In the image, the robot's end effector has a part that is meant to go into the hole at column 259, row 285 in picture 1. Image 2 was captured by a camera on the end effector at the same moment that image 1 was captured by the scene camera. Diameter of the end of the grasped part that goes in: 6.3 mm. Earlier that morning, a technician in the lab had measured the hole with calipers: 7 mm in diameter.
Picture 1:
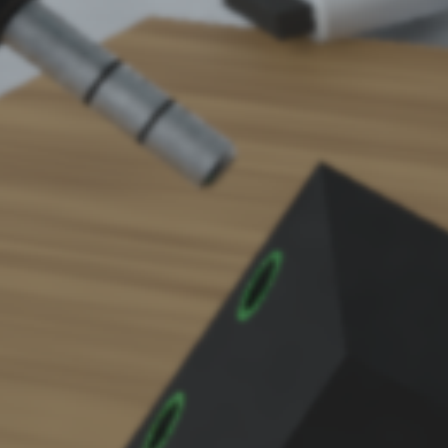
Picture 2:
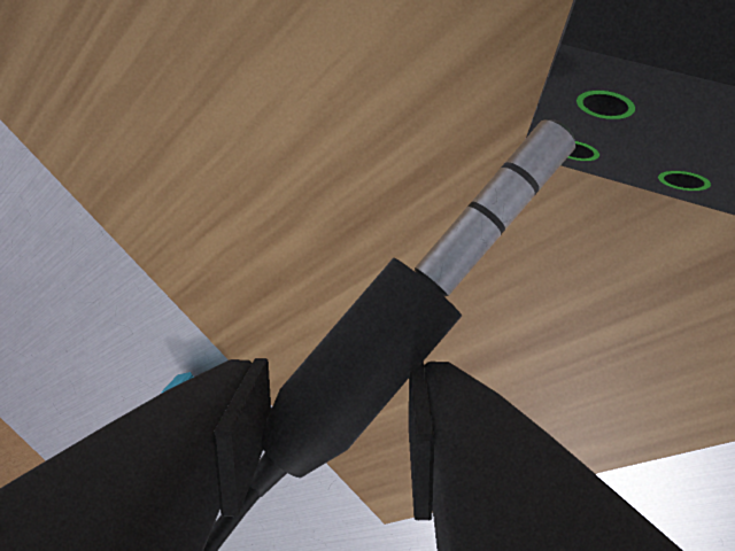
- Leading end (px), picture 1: (223, 171)
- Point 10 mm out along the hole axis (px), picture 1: (183, 244)
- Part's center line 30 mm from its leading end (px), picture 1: (12, 15)
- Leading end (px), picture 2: (561, 130)
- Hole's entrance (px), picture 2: (605, 105)
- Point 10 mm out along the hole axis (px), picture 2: (585, 163)
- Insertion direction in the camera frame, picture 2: [0.34, -0.94, 0.07]
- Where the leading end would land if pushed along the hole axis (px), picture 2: (581, 71)
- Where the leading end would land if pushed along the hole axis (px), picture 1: (295, 210)
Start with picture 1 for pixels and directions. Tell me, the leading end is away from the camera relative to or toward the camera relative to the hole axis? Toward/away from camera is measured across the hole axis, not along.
Away
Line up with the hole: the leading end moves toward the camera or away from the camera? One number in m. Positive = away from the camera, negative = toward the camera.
-0.0029
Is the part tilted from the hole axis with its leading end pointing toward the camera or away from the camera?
Toward
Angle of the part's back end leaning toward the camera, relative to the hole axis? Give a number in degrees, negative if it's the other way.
-20
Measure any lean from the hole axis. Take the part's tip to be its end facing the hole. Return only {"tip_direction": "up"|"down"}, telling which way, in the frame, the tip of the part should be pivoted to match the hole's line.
{"tip_direction": "up"}
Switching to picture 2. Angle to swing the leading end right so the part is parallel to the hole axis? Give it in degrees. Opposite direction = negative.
-21
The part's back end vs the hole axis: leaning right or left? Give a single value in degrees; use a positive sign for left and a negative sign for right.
21
